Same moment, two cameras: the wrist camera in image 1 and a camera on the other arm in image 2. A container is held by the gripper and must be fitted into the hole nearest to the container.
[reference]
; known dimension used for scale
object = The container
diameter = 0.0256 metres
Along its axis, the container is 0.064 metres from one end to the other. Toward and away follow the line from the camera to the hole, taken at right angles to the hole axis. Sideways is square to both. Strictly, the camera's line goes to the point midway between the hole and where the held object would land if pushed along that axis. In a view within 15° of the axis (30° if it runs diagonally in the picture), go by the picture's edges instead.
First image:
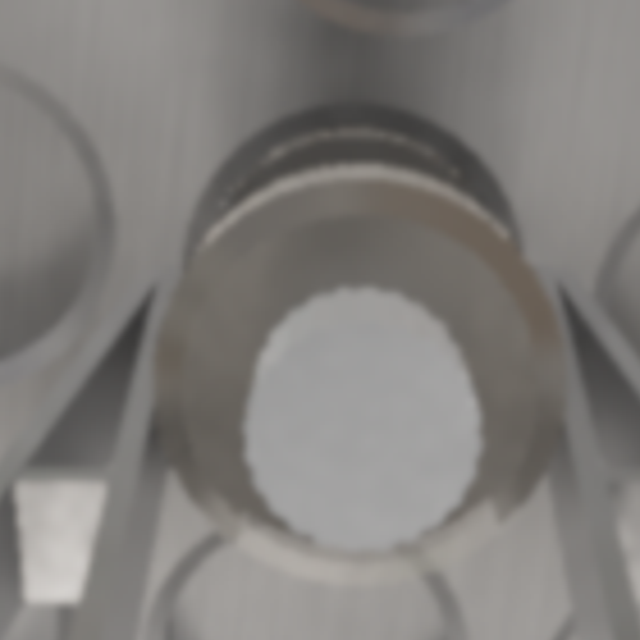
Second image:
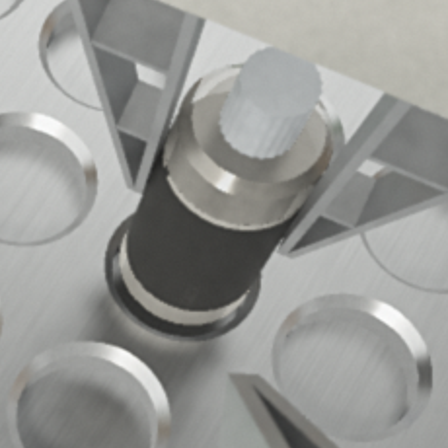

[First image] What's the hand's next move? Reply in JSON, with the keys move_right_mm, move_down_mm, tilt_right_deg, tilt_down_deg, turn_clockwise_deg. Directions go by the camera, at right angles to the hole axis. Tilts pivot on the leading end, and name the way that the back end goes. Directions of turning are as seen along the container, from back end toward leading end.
{"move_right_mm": 0.0, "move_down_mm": 0.2, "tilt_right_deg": -1, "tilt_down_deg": 0, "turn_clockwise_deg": 0}
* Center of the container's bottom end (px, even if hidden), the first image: (353, 273)
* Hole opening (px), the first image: (353, 275)
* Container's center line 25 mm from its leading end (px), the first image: (356, 319)
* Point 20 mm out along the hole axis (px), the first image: (352, 310)
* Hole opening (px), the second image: (182, 269)
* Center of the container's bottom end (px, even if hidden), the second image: (183, 268)
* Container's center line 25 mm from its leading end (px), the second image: (216, 205)
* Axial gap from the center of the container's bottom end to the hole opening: 0.3 mm
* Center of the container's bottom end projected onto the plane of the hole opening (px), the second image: (183, 269)
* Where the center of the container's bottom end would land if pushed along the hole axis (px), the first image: (353, 273)

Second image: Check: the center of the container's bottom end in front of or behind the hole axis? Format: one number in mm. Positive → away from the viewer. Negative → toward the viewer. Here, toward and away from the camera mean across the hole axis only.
0.2
